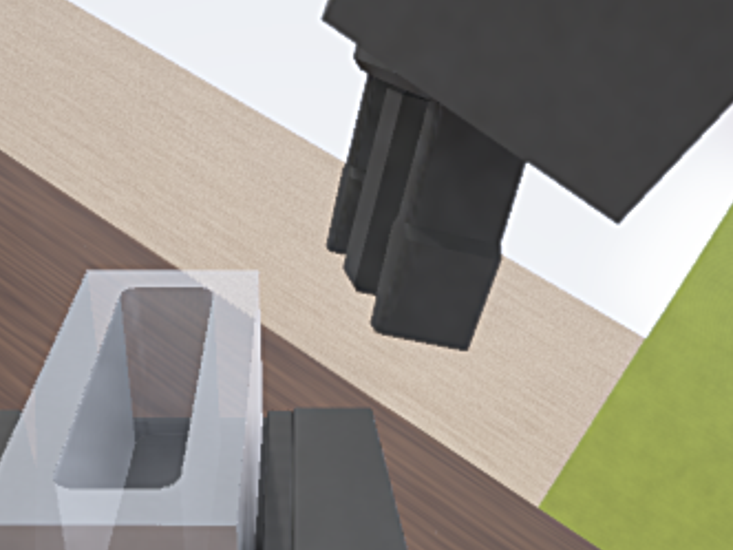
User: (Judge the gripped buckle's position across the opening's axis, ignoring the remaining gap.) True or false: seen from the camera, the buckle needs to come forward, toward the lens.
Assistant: True

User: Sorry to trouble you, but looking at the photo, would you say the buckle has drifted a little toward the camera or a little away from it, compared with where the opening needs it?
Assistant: away

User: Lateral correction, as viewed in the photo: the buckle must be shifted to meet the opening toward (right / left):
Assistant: Left

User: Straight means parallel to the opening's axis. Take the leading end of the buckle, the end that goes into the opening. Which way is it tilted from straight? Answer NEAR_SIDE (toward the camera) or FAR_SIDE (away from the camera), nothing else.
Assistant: NEAR_SIDE

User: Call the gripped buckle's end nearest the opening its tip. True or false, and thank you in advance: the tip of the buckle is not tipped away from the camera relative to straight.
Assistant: True

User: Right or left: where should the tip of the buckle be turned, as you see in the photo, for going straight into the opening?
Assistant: right

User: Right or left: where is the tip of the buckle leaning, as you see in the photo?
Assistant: left

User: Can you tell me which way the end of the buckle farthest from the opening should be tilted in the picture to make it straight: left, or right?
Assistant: Left
